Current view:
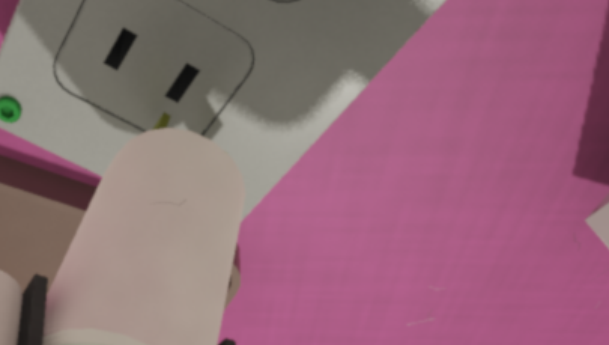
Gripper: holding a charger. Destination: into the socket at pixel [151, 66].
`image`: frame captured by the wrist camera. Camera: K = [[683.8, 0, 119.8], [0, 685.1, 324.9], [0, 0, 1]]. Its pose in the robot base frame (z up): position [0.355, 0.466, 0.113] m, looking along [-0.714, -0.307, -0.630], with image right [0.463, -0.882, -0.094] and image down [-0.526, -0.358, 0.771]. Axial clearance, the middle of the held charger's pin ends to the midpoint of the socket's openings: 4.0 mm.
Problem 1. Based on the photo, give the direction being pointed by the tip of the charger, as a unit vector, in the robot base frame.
[-0.03, -0.17, -0.98]
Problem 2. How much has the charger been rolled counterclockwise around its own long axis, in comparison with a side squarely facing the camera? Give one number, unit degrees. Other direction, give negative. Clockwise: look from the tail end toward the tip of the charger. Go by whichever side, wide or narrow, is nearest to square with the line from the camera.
-16
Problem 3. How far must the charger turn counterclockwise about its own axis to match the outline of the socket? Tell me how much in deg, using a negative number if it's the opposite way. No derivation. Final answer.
0
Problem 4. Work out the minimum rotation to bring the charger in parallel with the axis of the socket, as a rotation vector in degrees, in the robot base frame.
[10, -2, 0]
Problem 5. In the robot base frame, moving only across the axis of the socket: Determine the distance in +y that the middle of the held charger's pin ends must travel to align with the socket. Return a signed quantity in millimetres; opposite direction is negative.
12.7
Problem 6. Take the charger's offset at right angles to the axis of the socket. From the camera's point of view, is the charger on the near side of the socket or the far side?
The far side.
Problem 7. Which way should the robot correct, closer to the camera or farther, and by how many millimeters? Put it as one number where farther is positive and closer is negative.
-12.9 mm
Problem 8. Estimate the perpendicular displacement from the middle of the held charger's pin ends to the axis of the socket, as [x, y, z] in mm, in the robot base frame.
[8.0, 12.7, 0.0]
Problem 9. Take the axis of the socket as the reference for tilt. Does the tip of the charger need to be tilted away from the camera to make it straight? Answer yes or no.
no
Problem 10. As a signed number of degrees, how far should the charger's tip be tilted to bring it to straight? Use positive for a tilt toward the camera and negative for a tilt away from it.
+6°
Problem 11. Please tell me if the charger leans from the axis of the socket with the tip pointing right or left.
Right
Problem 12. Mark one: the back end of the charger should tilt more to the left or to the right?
right
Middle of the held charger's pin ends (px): (187, 144)
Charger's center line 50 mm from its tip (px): (128, 324)
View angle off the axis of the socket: 30°
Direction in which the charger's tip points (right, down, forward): [0.23, -0.68, 0.70]
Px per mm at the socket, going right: 5.6
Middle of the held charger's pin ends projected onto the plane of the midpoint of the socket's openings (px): (188, 131)
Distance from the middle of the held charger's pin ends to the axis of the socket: 15.0 mm
